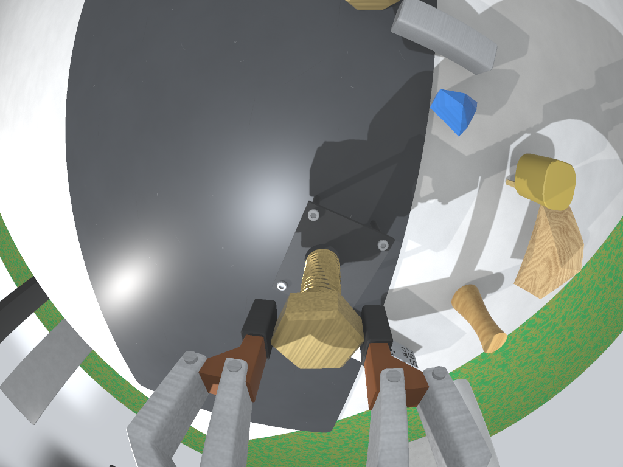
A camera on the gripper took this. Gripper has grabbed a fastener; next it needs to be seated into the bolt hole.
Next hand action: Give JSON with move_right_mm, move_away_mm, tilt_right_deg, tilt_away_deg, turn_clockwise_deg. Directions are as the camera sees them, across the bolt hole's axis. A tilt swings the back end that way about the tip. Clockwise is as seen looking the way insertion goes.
{"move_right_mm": -0.4, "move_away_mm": 0.2, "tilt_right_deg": 0, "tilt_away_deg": 0, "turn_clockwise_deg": 0}
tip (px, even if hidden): (322, 263)
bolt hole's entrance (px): (322, 260)
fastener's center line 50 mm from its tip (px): (318, 321)
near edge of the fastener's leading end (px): (323, 249)
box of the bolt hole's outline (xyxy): [304, 244, 340, 275]
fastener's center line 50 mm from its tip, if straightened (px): (318, 321)
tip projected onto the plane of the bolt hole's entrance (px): (323, 260)
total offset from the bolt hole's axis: 0.0005 m
